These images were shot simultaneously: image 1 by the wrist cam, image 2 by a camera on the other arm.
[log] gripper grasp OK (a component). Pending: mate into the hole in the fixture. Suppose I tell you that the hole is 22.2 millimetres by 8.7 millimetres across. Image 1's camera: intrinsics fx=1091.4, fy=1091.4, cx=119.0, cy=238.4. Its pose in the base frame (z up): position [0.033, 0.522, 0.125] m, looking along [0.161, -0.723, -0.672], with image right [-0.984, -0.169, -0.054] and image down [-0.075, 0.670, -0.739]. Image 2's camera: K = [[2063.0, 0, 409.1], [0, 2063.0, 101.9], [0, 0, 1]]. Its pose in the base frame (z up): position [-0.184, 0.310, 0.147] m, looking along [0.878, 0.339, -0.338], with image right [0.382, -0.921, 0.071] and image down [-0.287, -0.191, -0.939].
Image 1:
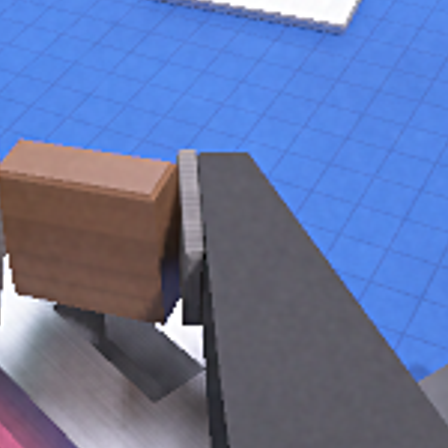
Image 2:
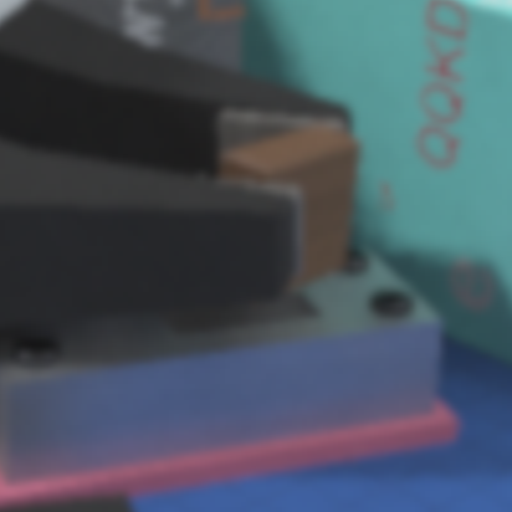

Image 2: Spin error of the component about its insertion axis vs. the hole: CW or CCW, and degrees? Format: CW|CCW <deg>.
CCW 29.3

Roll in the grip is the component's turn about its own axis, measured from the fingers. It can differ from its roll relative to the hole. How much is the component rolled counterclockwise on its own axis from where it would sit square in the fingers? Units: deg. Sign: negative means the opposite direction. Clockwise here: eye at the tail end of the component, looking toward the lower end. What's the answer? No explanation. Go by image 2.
-23.2

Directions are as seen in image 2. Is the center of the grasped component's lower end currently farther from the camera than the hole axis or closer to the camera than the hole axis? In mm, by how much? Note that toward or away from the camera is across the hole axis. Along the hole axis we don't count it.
1.9 mm farther

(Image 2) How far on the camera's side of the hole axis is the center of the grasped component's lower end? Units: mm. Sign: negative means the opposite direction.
-1.9

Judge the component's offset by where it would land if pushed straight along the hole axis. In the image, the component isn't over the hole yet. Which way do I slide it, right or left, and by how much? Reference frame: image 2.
Left, 4.8 mm

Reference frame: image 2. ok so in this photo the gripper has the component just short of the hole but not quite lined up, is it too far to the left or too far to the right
too far to the right

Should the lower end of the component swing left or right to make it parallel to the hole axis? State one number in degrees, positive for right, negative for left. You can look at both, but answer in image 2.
4.5

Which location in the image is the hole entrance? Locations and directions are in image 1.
(126, 337)

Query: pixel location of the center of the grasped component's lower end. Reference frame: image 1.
(100, 293)

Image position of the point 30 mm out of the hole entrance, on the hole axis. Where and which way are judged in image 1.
(113, 159)

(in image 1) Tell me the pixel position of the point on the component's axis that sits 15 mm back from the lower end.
(87, 203)

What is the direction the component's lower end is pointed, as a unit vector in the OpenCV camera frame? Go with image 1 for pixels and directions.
[0.10, 0.78, 0.62]

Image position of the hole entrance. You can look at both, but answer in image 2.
(240, 313)

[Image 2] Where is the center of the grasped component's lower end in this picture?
(275, 281)

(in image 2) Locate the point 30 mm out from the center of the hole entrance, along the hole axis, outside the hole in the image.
(250, 114)

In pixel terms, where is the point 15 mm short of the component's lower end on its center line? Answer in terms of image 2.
(289, 183)

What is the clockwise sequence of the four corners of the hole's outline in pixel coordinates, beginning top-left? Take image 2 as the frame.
(155, 310), (301, 290), (324, 315), (176, 336)

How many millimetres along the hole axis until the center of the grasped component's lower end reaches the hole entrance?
4.2 mm

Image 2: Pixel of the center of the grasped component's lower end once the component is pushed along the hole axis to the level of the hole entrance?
(274, 308)

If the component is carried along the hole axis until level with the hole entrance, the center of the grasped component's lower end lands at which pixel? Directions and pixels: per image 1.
(102, 315)
